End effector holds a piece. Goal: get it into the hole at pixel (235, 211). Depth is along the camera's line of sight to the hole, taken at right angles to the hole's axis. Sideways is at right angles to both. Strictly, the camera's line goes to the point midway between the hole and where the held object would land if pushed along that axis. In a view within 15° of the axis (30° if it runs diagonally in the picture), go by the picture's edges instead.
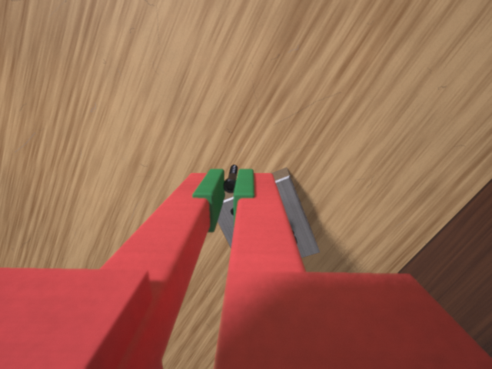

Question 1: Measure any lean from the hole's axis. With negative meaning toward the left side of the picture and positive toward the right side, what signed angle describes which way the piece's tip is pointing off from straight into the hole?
-6°
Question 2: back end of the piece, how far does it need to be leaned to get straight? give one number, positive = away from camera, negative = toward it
-3°
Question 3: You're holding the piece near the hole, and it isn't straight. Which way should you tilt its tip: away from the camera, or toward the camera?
away
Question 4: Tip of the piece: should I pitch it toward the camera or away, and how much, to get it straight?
Away, 3°
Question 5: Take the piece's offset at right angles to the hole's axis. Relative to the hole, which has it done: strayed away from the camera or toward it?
toward
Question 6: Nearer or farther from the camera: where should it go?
farther
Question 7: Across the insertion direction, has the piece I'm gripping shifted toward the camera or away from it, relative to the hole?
It has shifted toward the camera.
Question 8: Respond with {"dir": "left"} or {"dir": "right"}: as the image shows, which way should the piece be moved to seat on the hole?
{"dir": "right"}
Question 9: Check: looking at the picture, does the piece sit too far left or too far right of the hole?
Too far left
